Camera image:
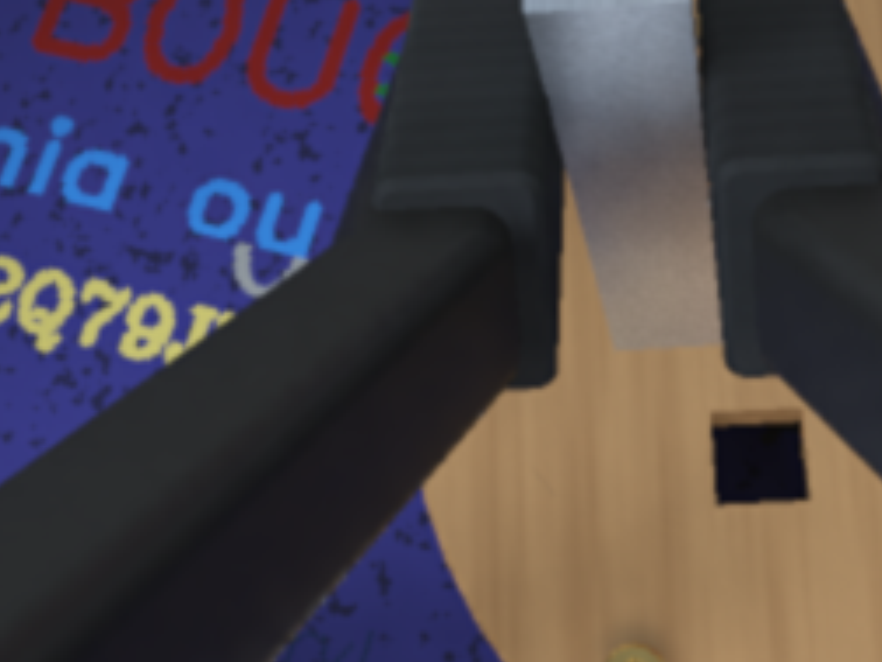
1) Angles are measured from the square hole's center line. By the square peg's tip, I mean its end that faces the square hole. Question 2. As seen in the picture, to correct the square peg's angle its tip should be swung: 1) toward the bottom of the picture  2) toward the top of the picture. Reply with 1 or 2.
1
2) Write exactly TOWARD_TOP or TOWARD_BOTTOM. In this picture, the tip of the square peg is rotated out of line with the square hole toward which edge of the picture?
TOWARD_TOP
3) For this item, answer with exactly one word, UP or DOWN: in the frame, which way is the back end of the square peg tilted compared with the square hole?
DOWN
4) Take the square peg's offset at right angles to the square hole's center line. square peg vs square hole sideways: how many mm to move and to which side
7.9 mm, right
